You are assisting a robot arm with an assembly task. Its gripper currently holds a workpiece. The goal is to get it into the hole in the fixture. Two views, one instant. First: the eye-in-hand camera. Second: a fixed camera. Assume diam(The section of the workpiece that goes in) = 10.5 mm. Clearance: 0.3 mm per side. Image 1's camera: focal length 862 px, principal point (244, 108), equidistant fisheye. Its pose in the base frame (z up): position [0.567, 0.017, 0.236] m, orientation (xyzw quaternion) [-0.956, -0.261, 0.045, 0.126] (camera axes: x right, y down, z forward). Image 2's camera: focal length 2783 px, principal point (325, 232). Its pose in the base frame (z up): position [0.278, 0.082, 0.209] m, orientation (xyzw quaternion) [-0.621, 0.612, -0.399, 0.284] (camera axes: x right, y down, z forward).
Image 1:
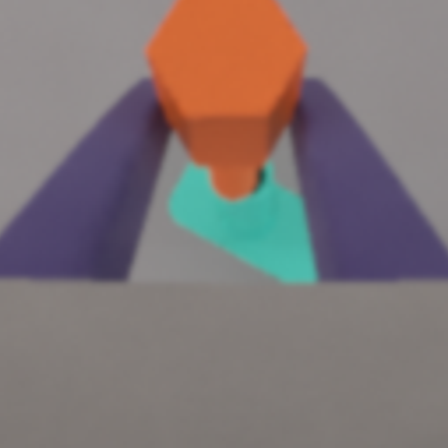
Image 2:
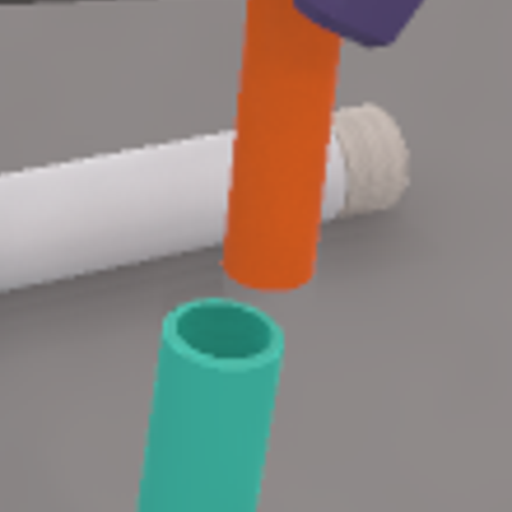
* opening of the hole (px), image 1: (244, 173)
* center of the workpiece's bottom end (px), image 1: (233, 178)
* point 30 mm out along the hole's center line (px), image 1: (241, 146)
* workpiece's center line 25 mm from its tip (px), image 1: (231, 150)
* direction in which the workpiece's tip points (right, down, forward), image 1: [0.00, 0.30, 0.95]
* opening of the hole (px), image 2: (224, 331)
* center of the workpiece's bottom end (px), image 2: (268, 265)
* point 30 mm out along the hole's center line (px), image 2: (259, 106)
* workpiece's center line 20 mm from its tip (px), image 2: (284, 113)
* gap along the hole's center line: 9.8 mm
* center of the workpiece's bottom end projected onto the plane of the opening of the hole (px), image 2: (256, 336)
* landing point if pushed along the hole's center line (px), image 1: (234, 185)
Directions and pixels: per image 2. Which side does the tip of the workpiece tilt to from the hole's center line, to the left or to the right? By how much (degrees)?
3° right
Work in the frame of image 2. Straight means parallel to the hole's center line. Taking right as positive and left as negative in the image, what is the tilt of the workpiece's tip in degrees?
3°
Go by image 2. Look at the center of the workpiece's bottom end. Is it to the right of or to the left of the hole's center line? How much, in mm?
3.8 mm right
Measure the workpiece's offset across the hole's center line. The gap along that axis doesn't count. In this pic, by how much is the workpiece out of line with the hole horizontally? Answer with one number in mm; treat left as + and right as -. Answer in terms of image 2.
-3.8 mm
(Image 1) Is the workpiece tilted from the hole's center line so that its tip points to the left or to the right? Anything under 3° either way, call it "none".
none
